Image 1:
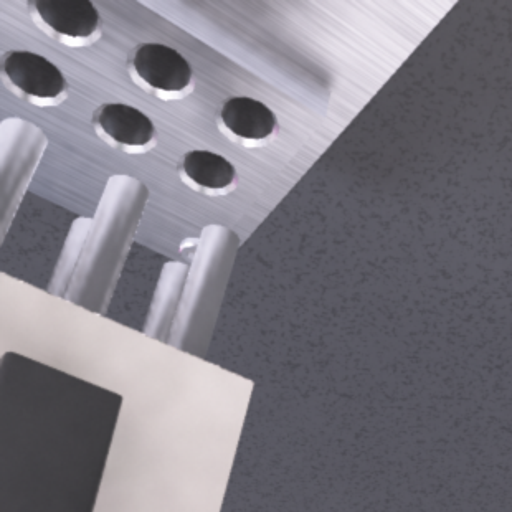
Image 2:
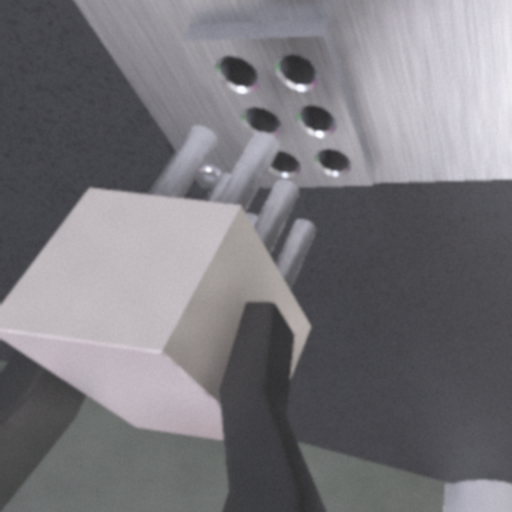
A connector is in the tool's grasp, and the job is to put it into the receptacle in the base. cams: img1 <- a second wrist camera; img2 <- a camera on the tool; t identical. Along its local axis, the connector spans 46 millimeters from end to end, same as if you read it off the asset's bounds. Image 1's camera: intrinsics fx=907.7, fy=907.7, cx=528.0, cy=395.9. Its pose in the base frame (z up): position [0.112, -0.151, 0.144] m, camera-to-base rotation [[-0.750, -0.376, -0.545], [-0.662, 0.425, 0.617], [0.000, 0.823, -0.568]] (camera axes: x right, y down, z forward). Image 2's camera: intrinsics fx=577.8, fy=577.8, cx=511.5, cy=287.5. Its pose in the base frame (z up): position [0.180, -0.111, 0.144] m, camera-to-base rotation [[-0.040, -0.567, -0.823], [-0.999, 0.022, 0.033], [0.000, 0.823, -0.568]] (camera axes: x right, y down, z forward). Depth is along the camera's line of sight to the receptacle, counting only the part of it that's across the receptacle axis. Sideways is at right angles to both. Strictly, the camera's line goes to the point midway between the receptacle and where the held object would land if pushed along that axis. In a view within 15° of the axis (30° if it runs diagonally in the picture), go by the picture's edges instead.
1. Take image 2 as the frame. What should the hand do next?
Tilt the connector's rear end 7 deg to the right and 5 deg nearer to the camera, pivoting on its tip. Turn it 2 deg anticlockwise, as seen from its rear end. Shift the connector 2 mm to the right and 3 mm nearer to the camera. Then guide it straight in.
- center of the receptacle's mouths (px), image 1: (142, 101)
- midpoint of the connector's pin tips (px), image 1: (110, 209)
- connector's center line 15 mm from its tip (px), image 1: (70, 310)
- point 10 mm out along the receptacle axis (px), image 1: (123, 151)
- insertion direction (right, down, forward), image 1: [0.00, -0.82, 0.57]
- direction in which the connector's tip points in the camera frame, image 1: [0.09, -0.88, 0.47]
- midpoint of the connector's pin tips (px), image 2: (259, 184)
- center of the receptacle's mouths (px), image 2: (289, 122)
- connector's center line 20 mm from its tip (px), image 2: (216, 264)
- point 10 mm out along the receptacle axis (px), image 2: (278, 154)
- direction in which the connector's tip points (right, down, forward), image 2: [0.15, -0.82, 0.55]
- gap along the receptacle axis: 17 mm
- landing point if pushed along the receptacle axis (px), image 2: (279, 127)
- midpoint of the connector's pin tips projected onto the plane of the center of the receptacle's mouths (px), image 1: (143, 118)
